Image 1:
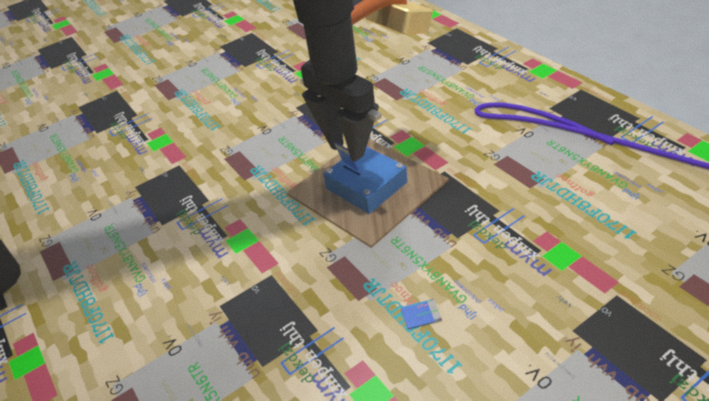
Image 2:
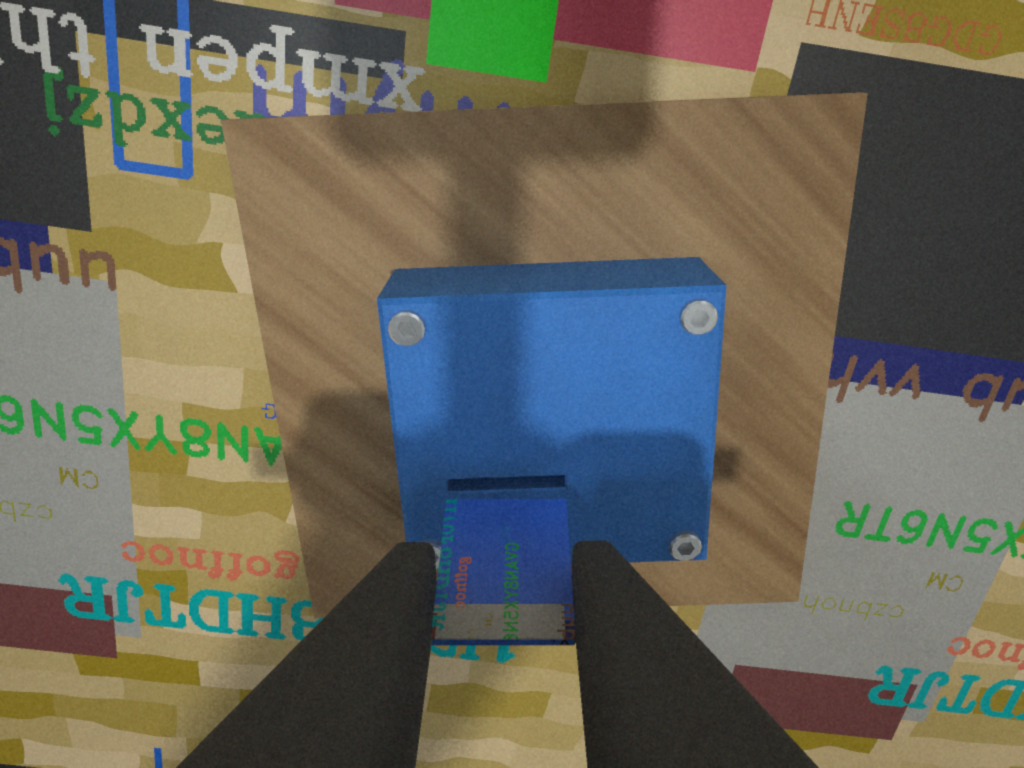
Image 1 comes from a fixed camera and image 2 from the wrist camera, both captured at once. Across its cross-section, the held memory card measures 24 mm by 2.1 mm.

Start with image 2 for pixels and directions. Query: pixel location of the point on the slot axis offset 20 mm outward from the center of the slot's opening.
[505, 540]
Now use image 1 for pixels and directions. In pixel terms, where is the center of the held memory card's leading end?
[350, 165]
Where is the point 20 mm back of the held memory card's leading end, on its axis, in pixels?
[345, 153]
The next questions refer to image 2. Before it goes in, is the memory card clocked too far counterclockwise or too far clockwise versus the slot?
clockwise
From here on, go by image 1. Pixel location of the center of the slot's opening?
[351, 170]
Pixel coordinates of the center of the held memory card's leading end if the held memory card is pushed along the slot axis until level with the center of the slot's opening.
[351, 170]
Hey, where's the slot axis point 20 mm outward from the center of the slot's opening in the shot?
[349, 156]
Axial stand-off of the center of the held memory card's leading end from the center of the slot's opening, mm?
7 mm
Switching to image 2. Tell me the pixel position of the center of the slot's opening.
[506, 484]
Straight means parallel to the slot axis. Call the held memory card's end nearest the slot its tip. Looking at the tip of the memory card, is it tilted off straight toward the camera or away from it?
Toward
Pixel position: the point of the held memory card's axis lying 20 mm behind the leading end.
[504, 583]
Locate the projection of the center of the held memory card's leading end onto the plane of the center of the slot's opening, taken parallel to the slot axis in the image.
[506, 484]
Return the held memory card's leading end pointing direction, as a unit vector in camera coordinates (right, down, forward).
[0.00, -0.60, 0.80]
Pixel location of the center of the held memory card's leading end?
[506, 501]
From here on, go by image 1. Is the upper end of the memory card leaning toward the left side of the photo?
Yes
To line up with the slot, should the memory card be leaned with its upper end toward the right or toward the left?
Its upper end should be leaned toward the right.
